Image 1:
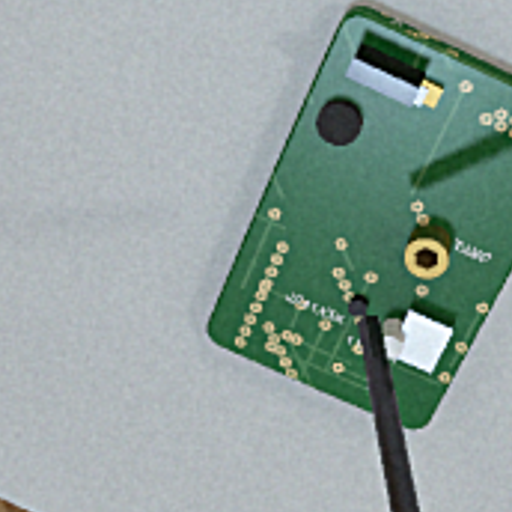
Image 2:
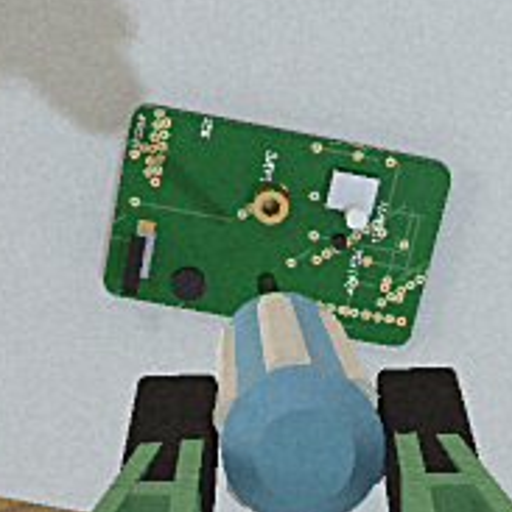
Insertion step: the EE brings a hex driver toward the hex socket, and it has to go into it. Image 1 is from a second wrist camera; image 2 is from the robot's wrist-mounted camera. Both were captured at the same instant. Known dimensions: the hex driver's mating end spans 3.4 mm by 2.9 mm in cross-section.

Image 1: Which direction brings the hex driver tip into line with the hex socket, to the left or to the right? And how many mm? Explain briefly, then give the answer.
Leading end at (369, 322), hex socket at (426, 258)
Gap along the axis ≈ 23.2 mm
Pushed straight in, it lands at (392, 245)
Its miss has a component of 36.0 px to the left
Scale that way ≈ 6.66 px/mm
Offset = 36.0 / 6.66 = 5.4 mm
Answer: 5.4 mm right

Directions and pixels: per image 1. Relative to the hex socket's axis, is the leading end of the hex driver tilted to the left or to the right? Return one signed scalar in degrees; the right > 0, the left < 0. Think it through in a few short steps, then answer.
Leading end at (369, 322)
30 mm back along its center line: (396, 466)
If it were straight, that would be at (332, 448)
The difference has a component of 66.4 px to the right
At about 8.38 px/mm, that's 66.4 / 8.38 = 7.9 mm
Its tail end leans asin(7.9 / 30) = 15° that way, so its leading end points to the left
Answer: -15

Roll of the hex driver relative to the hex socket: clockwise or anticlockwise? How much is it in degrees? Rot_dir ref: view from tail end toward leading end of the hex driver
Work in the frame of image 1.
Can't tell exactly from this view: somewhere between 8° clockwise and 28° anticlockwise. A closer look or another angle would help.
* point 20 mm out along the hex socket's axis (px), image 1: (409, 325)
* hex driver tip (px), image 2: (266, 280)
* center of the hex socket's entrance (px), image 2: (270, 207)
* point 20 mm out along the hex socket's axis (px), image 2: (270, 245)
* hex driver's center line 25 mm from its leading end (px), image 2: (270, 299)
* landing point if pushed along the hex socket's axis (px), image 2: (267, 233)

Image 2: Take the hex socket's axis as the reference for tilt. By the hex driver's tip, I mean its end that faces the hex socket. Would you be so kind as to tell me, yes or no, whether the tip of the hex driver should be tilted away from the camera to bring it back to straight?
No

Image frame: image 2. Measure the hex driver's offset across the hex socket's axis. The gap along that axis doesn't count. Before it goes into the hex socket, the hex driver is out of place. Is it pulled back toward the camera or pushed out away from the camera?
Pushed out

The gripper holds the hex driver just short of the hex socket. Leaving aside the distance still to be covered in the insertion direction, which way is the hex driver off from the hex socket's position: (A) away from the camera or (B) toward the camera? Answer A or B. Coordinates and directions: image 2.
A
